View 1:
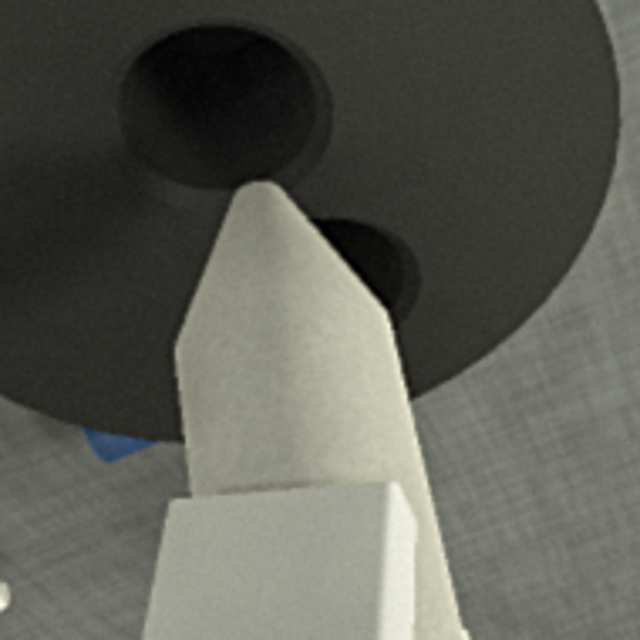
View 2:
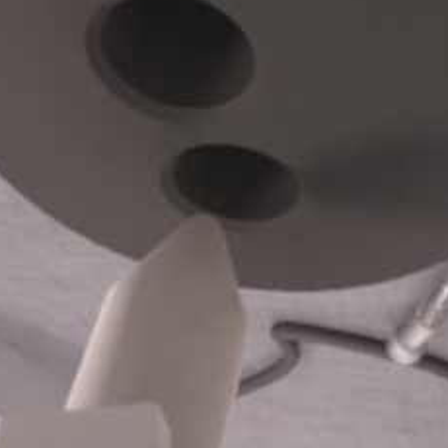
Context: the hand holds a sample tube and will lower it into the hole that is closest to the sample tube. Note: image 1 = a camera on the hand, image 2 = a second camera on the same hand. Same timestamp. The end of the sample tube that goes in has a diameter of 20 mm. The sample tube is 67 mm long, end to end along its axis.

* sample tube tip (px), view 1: (258, 198)
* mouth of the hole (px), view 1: (219, 121)
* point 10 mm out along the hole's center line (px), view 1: (227, 180)
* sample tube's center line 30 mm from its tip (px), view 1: (304, 458)
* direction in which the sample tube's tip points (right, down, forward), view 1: [-0.22, -0.83, 0.52]
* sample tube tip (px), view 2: (204, 226)
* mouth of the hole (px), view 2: (233, 192)
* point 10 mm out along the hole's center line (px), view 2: (220, 246)
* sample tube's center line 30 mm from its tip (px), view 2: (154, 394)
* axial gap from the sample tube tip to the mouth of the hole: 9.0 mm
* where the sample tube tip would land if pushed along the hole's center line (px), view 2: (216, 176)
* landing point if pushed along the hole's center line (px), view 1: (250, 145)
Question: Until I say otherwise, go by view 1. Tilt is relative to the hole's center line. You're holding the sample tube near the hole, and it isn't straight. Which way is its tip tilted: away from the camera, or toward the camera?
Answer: toward
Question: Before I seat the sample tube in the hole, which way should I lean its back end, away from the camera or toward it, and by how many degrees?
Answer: Toward the camera, by 11 degrees.
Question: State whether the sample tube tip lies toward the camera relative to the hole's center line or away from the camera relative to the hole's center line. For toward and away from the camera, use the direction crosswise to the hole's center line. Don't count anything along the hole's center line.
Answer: away
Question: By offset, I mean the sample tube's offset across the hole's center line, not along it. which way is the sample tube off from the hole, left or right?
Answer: right
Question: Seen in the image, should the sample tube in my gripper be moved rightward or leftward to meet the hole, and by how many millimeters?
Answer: Leftward, 2.8 mm
